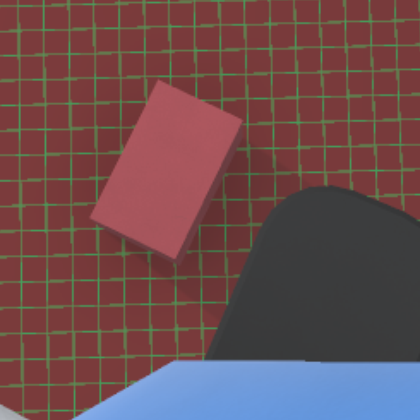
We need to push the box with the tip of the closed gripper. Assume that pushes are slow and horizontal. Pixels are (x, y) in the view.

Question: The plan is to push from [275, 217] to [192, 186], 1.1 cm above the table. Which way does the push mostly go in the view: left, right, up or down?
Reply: left

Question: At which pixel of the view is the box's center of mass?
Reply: [169, 175]

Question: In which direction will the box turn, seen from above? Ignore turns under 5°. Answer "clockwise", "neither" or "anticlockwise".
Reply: neither
